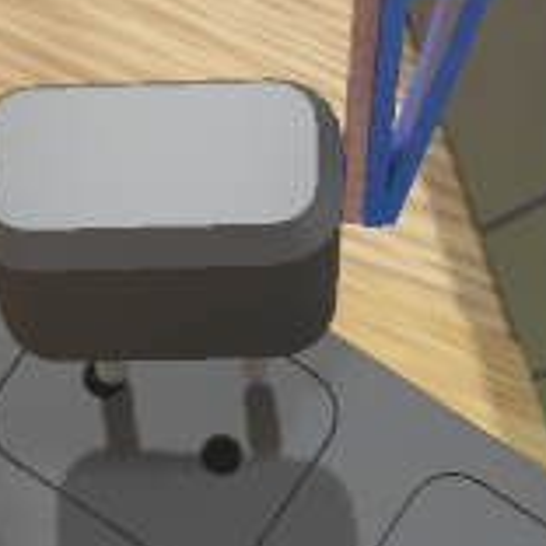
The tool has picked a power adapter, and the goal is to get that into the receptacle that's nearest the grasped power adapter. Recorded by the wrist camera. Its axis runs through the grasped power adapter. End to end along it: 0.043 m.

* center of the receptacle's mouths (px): (162, 416)
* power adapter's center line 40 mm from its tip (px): (152, 171)
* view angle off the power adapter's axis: 28.8°
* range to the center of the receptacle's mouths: 18.5 cm
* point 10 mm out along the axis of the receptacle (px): (159, 385)
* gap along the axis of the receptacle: 2 mm
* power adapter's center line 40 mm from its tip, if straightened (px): (174, 202)
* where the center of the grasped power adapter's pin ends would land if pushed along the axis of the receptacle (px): (184, 375)
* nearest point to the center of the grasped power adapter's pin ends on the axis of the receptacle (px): (161, 409)

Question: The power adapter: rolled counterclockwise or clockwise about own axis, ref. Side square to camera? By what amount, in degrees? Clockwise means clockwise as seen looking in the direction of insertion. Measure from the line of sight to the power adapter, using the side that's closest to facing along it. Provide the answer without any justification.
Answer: clockwise, 8.5°

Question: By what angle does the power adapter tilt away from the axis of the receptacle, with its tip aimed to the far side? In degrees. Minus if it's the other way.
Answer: -5.0

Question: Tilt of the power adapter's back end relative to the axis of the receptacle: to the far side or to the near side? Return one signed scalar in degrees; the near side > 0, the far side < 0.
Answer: -5.0

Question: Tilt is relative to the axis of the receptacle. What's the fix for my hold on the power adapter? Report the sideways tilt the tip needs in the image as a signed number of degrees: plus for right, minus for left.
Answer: -2.9°

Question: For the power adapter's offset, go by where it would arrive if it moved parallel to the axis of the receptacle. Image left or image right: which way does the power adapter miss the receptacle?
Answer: Image right

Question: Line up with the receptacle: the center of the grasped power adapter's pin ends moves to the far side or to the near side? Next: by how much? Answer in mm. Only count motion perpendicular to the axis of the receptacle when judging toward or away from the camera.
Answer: near side, 5 mm

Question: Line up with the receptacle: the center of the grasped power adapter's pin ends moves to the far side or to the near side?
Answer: near side

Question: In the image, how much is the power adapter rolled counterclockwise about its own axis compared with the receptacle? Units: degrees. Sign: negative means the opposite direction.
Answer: 33.9

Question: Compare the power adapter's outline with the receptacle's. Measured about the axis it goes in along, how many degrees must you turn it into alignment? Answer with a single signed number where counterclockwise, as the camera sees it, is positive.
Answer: -33.9 degrees
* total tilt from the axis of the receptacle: 5.8°
